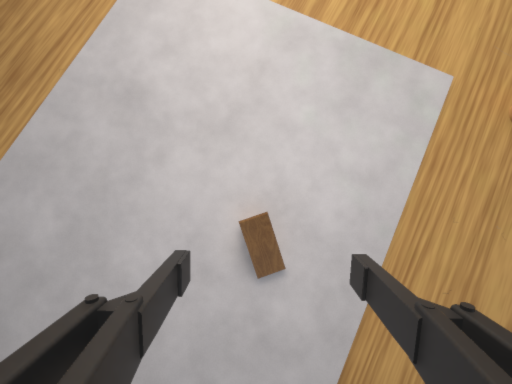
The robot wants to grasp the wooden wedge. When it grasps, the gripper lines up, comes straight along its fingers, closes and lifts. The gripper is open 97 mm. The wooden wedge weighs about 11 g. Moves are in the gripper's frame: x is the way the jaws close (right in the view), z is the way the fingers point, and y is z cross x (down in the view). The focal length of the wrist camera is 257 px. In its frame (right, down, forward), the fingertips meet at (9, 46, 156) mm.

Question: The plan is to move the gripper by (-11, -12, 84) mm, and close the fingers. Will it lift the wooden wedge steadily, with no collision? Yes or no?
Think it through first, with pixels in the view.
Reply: Open fingertips: (201, 213) and (306, 215)
Their height above the table: 15 mm
Way in: clear.
The fingers overlap it by 9 mm from their tips.
Width at the pads: 30 mm
Once gripped, the pads press on it about 10° from head-on.
Weight: about 11 g
Center of mass: (260, 238)
The pads can hold that.
Answer: Yes
